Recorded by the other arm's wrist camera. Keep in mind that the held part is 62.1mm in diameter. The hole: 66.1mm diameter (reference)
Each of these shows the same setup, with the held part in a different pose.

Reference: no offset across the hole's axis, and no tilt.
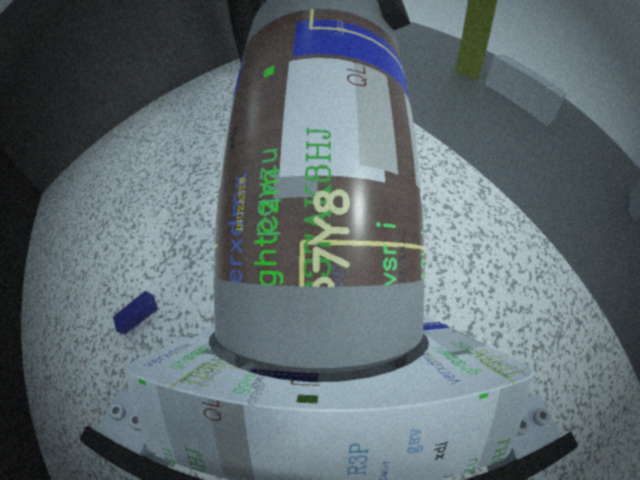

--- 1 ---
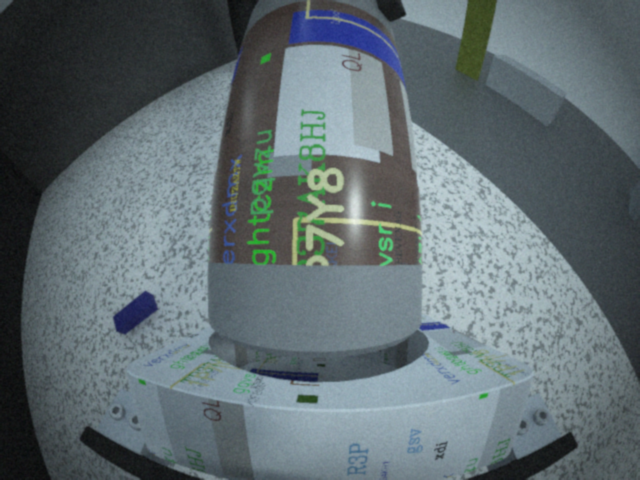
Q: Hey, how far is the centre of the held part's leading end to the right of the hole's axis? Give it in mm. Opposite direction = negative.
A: -1.2
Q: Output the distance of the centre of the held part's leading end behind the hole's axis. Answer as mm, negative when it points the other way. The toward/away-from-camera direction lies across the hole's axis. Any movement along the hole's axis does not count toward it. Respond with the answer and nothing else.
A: -1.3
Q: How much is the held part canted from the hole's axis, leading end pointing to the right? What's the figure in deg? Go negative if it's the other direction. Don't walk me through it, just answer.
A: 0

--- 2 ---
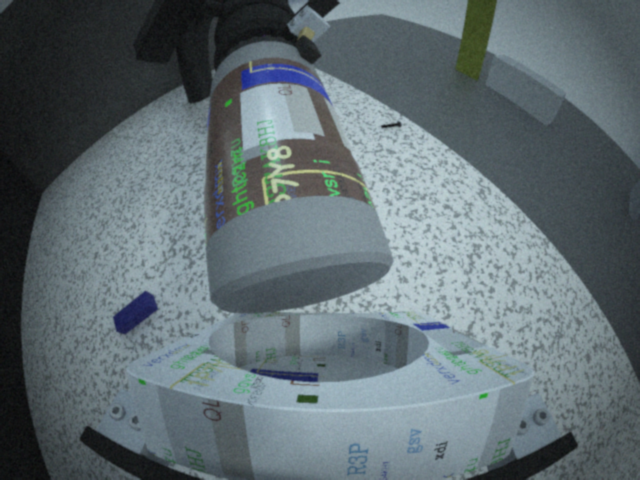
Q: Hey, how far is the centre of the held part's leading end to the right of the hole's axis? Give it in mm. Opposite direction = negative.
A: -4.3
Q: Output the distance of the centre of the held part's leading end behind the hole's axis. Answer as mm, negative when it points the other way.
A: 7.7
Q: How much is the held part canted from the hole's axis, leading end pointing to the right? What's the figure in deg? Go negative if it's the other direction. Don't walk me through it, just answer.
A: 13
